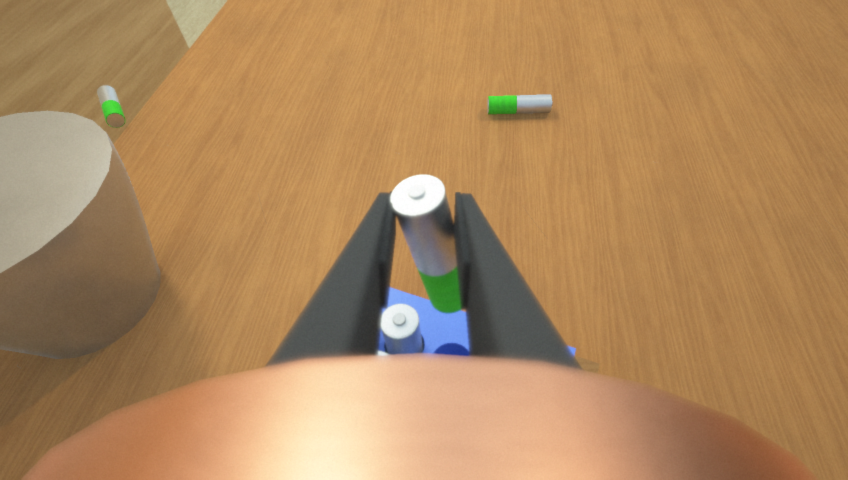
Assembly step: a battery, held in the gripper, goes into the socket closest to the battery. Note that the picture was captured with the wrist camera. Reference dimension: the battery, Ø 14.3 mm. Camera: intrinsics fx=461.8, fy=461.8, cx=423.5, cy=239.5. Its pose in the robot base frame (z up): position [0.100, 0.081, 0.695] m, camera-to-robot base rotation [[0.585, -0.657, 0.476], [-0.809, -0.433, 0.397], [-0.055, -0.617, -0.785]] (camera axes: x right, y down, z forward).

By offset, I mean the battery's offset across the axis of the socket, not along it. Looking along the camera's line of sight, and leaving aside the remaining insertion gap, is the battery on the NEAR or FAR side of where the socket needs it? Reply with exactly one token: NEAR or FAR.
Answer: FAR
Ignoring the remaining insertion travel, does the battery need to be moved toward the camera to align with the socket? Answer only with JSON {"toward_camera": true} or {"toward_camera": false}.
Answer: {"toward_camera": true}
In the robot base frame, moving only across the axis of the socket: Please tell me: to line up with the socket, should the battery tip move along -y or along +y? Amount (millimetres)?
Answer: 4.9 mm -y
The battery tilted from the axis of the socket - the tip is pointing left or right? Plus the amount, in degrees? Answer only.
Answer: 9° right
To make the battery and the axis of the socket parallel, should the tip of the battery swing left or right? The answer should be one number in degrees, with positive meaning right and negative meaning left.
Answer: -9
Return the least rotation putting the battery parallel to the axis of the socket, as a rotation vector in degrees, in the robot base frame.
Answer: [8, 5, 0]
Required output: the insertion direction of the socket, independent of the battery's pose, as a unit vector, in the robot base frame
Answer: [0.00, 0.00, -1.00]
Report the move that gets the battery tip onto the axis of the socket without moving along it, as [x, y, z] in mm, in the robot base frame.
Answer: [-7.0, -4.9, 0.0]
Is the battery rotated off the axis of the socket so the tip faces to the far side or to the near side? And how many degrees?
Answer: 1° to the near side
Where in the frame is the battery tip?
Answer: (450, 295)
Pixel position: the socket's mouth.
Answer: (451, 362)
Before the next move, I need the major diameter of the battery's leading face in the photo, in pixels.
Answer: 42
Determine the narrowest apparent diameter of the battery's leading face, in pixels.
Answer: 35
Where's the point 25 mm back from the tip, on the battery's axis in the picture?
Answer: (436, 251)
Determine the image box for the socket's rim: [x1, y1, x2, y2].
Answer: [430, 342, 472, 382]
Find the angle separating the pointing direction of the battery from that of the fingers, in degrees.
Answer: 70
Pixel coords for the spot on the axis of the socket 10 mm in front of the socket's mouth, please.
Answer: (451, 351)
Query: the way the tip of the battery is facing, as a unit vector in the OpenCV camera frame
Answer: [0.21, 0.62, 0.76]
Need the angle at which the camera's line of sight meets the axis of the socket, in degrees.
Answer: 23
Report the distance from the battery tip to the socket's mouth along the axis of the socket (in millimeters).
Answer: 35.4
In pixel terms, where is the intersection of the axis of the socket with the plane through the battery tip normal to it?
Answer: (451, 317)
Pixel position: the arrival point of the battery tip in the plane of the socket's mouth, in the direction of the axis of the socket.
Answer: (451, 341)
